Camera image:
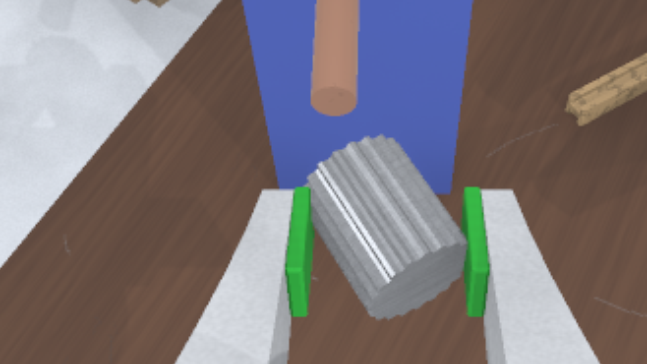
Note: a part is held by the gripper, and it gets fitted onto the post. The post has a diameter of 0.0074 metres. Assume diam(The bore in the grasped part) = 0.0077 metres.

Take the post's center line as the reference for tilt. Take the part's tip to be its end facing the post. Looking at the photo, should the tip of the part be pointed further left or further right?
It should be pointed further right.
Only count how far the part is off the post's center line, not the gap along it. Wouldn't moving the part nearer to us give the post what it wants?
Yes
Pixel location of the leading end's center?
[350, 176]
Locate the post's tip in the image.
[333, 101]
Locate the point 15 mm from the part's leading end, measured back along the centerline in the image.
[400, 250]
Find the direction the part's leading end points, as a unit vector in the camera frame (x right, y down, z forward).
[-0.51, -0.75, 0.42]
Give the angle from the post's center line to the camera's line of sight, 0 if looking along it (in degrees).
51
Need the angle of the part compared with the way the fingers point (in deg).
35
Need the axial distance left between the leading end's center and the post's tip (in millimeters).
12.4
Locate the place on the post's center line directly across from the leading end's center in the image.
[331, 165]
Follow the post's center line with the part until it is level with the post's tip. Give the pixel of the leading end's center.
[352, 112]
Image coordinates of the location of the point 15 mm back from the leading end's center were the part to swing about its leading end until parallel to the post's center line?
[348, 261]
